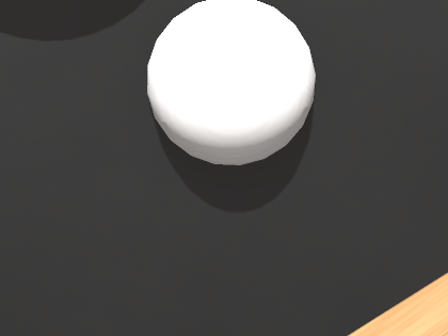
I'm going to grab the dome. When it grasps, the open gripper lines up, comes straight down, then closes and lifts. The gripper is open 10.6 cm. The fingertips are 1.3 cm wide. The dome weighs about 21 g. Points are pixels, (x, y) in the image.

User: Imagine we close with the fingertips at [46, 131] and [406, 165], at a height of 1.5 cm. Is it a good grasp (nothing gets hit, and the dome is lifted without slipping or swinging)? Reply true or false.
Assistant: false
